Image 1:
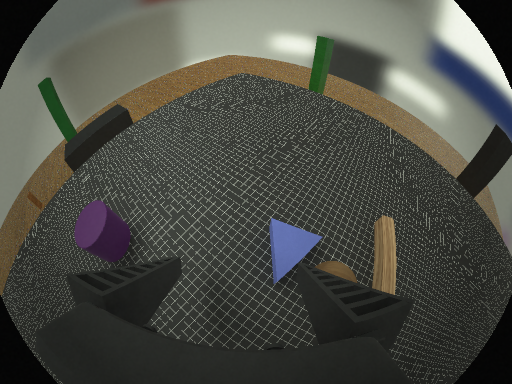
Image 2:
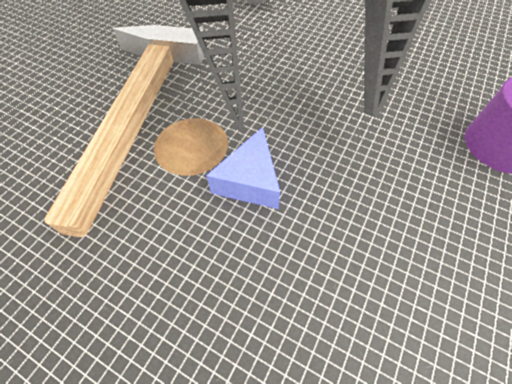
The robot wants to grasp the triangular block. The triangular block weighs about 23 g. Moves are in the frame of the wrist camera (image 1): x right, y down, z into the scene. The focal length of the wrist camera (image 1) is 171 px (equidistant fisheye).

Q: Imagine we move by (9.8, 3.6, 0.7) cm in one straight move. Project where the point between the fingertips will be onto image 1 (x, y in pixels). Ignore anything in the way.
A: (350, 294)

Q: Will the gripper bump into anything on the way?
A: Yes.

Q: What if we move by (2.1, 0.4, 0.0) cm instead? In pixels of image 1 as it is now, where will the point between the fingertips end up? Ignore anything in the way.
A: (267, 276)

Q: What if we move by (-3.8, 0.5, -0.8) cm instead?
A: (183, 277)

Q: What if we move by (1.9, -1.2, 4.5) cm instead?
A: (262, 238)

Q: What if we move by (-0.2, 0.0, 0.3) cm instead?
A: (234, 269)

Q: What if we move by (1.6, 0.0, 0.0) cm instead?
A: (260, 271)

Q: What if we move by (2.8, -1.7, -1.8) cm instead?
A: (281, 259)

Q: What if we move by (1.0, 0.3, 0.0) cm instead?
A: (251, 275)
